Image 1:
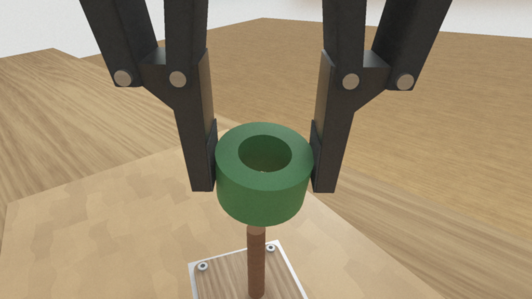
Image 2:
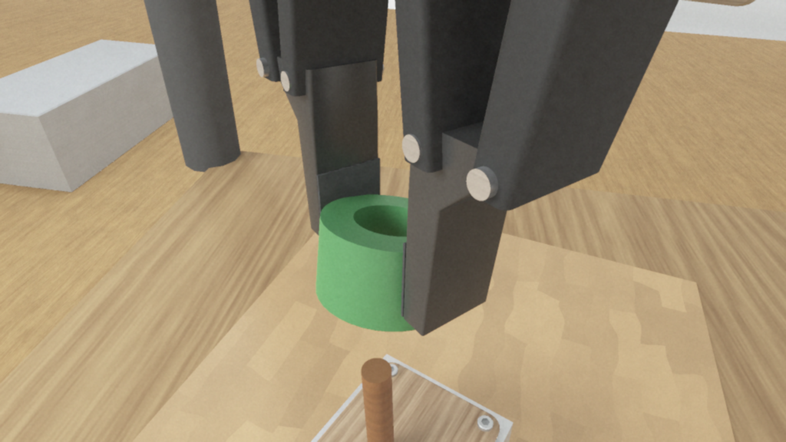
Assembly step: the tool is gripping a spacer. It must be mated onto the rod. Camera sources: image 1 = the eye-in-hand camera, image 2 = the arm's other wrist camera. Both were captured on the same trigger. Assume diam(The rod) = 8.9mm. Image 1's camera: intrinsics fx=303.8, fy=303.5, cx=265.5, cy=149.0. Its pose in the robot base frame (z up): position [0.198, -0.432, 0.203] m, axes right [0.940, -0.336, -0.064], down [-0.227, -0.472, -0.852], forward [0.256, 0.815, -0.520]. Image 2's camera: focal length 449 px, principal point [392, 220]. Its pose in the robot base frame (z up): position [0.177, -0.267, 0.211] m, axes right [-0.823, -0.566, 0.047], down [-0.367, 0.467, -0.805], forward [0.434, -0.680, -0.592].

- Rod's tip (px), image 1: [256, 228]
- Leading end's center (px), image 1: [260, 189]
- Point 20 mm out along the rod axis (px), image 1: [255, 193]
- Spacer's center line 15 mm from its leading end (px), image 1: [263, 163]
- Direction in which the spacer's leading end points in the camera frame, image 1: [-0.09, 0.73, 0.68]
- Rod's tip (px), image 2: [376, 370]
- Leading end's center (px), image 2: [383, 291]
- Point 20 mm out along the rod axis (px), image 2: [373, 321]
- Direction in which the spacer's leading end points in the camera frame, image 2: [-0.12, 0.92, 0.38]
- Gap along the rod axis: 26.4 mm
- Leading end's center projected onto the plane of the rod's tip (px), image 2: [386, 356]
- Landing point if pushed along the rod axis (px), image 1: [260, 236]
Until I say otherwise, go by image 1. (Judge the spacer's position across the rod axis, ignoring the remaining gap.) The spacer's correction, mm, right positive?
-2.1 mm
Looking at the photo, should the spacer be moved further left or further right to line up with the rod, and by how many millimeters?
Further left, 2.1 mm
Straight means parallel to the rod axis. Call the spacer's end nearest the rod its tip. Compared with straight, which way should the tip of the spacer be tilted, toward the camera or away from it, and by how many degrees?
Toward the camera, 13°
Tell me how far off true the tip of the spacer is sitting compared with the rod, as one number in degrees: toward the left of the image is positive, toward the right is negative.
4°
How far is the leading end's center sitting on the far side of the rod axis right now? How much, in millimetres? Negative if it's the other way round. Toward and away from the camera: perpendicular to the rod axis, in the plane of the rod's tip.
-5.1
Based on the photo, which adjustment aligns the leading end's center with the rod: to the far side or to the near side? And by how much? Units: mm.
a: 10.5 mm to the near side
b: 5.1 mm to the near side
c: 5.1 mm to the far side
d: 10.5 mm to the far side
c
